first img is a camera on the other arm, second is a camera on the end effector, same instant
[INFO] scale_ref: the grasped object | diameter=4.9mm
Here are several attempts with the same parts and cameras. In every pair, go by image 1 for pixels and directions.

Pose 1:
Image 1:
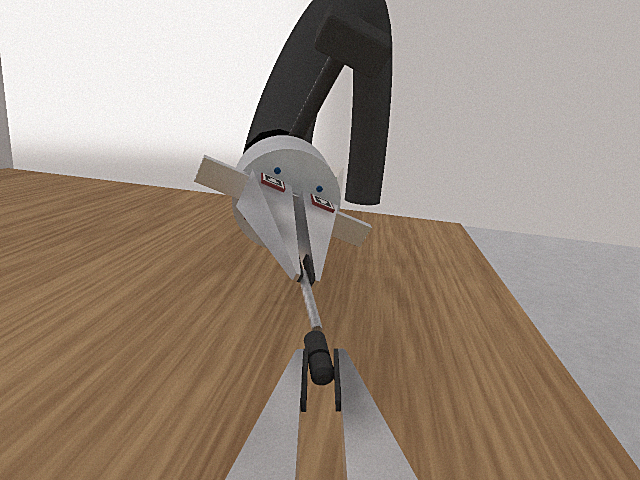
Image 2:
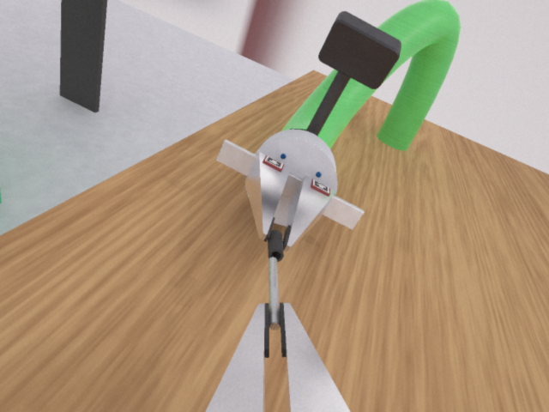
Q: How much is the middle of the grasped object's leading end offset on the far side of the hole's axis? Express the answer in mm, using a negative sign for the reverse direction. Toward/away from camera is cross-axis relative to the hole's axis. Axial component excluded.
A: 0.5
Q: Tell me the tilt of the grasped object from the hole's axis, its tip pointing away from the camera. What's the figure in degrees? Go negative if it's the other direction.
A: 0
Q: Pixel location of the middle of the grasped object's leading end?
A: x=317, y=329

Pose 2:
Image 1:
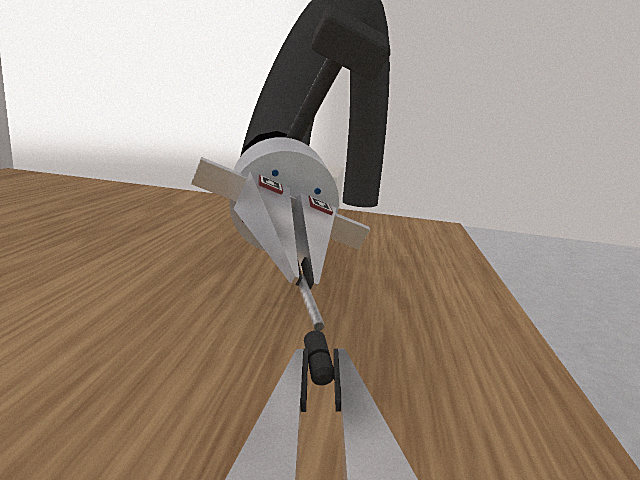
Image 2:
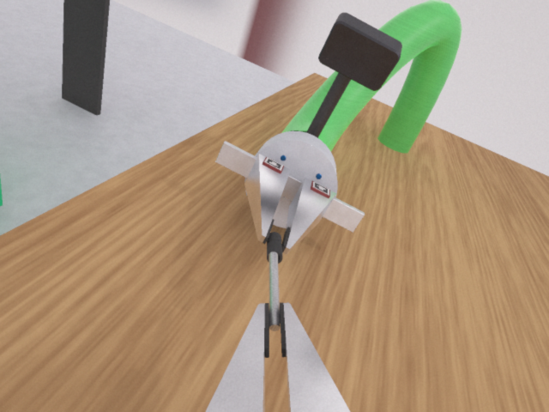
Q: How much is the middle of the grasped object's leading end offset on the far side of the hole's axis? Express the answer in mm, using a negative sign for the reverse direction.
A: -2.9
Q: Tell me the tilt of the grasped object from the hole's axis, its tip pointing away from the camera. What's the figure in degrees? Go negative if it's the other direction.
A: -5
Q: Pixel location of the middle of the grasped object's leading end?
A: x=319, y=326

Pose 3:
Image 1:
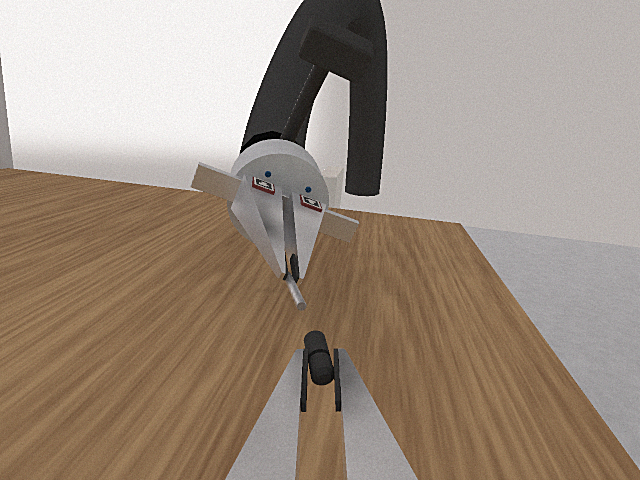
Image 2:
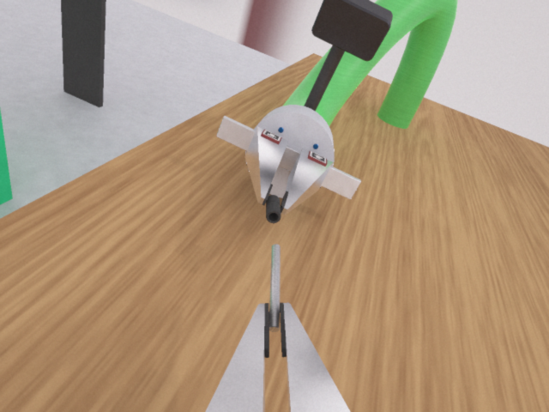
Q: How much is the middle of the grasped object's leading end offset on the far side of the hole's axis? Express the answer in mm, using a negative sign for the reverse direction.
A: 2.1
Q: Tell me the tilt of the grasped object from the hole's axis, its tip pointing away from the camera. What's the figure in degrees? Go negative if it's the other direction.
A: -12
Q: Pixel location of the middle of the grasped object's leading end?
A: x=301, y=306
